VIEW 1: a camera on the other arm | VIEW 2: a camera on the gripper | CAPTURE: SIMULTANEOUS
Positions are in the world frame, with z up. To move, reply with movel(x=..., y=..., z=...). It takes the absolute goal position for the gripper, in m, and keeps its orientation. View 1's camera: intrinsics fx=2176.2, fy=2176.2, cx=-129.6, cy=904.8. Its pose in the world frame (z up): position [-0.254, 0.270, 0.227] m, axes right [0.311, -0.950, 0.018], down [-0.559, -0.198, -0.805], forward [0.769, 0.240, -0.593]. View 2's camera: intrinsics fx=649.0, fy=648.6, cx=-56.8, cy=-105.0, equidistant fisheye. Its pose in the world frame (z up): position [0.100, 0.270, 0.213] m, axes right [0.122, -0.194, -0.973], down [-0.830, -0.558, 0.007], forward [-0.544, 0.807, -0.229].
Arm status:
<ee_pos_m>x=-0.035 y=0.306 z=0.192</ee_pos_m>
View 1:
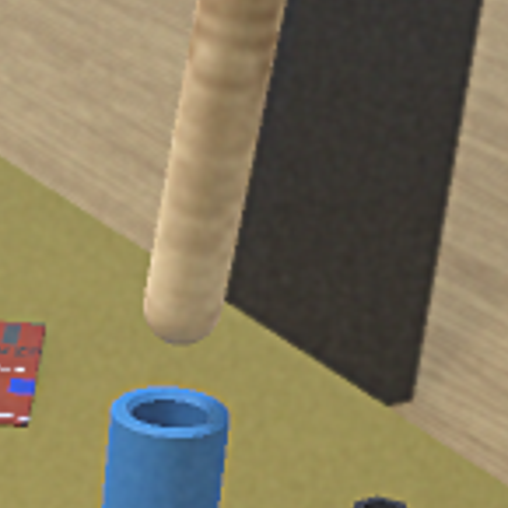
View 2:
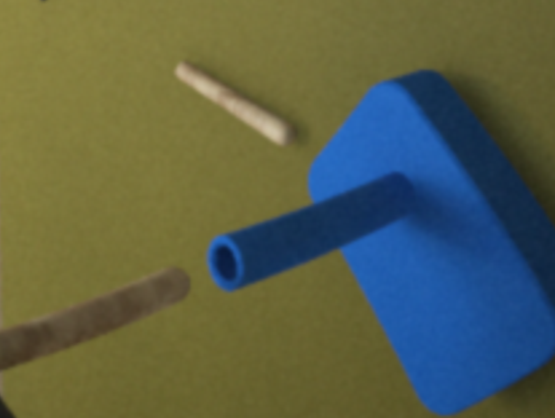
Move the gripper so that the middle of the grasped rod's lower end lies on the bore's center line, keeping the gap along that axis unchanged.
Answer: movel(x=-0.033, y=0.306, z=0.192)

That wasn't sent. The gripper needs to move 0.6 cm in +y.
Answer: movel(x=-0.035, y=0.312, z=0.192)
